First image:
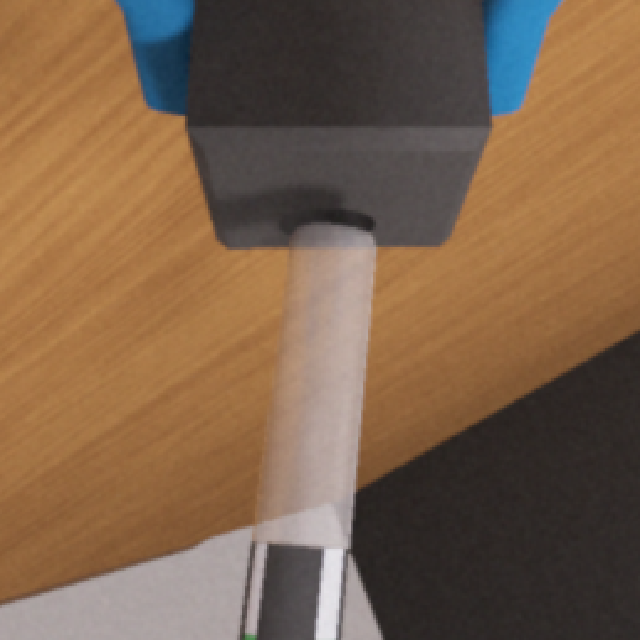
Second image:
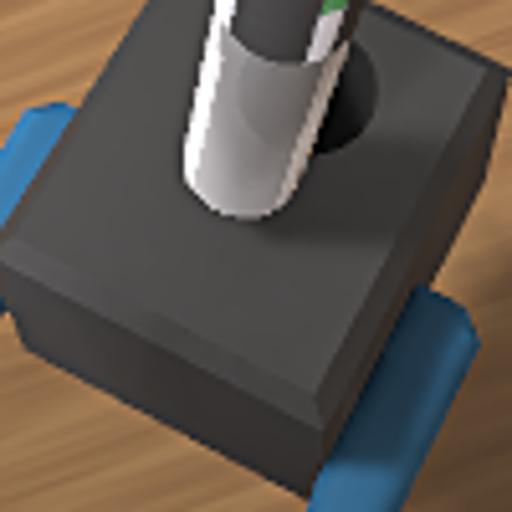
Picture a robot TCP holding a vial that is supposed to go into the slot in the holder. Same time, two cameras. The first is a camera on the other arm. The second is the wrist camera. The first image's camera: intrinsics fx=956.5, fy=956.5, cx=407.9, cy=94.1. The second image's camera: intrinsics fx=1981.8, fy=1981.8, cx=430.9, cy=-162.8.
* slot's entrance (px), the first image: (326, 225)
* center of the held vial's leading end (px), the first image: (334, 235)
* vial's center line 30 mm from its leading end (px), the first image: (301, 537)
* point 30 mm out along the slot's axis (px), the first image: (326, 494)
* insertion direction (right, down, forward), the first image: [-0.04, -0.89, 0.46]
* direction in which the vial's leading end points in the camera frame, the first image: [0.07, -0.91, 0.41]
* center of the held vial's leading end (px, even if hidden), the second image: (242, 164)
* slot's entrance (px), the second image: (308, 89)
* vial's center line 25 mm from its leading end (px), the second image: (280, 33)
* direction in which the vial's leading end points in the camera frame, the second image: [-0.18, 0.50, 0.85]
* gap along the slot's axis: 5 mm
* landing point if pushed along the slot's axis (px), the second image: (243, 185)
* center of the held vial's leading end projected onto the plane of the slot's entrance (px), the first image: (333, 195)
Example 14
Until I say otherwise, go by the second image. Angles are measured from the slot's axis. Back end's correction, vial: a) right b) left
b
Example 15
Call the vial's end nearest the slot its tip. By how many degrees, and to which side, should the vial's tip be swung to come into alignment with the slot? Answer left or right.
7.0 degrees, right
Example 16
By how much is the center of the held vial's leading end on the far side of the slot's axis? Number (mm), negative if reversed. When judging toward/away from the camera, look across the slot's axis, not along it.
-8
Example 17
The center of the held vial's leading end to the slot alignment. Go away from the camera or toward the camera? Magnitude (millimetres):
away, 8 mm
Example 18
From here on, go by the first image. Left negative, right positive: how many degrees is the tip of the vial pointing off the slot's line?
6.2°
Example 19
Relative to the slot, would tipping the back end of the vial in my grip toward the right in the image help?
Yes
